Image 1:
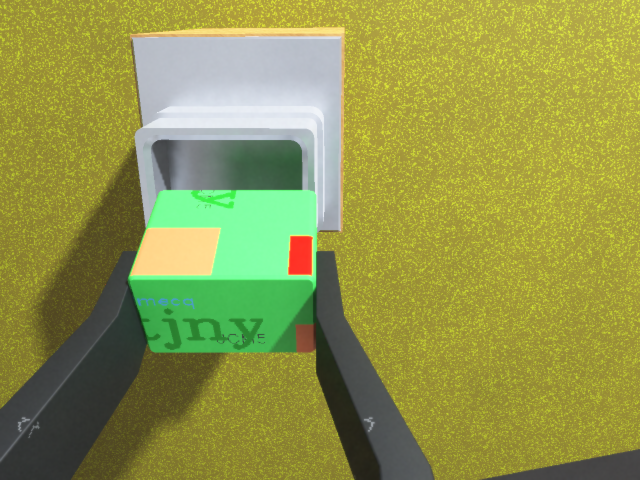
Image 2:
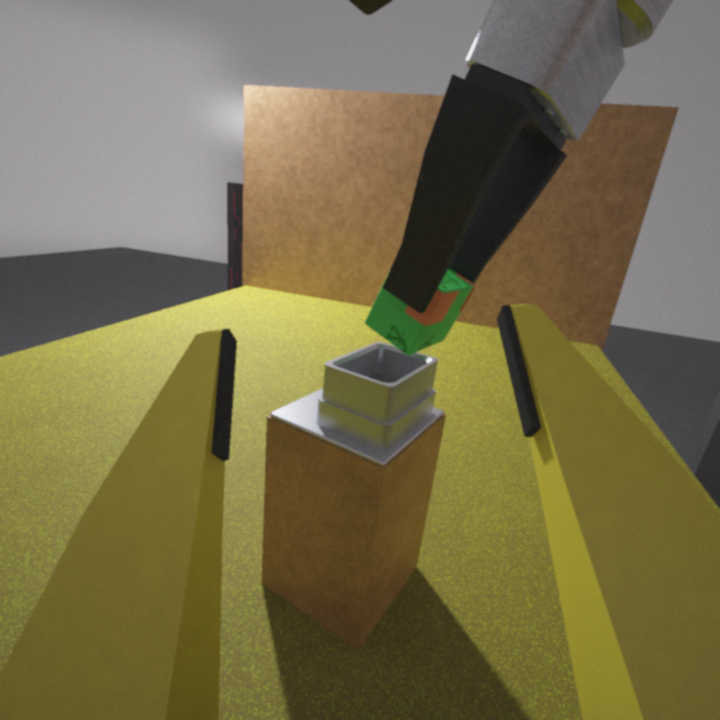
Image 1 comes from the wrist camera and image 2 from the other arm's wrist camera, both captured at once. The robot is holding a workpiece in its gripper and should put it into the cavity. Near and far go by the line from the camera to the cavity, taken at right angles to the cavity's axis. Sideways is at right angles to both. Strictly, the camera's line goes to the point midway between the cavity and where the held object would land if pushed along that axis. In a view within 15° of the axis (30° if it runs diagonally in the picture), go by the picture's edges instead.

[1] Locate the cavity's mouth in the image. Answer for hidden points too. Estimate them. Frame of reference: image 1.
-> (227, 191)
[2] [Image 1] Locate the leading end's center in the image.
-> (241, 228)
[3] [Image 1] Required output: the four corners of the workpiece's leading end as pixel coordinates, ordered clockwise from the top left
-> (160, 191), (313, 191), (314, 262), (176, 262)
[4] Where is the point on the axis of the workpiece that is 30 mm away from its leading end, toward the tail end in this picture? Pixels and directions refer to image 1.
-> (230, 298)
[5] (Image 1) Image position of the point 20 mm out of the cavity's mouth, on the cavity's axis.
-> (215, 209)
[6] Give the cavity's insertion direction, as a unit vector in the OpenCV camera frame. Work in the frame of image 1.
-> [0.04, -0.36, 0.93]
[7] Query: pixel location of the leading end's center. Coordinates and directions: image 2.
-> (405, 332)
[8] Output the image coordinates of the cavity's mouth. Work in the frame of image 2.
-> (384, 361)
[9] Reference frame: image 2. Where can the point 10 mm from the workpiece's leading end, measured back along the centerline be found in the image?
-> (414, 317)
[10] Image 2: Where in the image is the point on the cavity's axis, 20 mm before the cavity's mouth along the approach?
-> (388, 327)
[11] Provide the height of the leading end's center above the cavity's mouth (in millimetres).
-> 17.1 mm
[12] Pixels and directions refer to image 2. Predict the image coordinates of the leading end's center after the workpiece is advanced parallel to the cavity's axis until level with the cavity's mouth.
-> (401, 361)
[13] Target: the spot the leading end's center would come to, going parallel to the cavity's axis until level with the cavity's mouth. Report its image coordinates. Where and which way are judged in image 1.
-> (249, 211)
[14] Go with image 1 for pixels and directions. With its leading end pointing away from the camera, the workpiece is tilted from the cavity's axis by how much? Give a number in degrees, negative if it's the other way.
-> -16.0
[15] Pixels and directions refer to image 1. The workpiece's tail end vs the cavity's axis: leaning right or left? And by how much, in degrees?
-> right, 12.0°
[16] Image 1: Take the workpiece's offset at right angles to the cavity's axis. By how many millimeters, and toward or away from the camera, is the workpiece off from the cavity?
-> 2.4 mm away from the camera.
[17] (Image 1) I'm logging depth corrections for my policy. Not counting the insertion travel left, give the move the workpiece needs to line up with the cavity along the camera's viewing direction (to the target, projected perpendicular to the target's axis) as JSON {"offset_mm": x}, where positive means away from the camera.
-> {"offset_mm": -2.4}
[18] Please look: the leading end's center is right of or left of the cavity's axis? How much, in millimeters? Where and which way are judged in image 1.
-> right, 10.0 mm
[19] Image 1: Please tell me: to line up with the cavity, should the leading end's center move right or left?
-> left
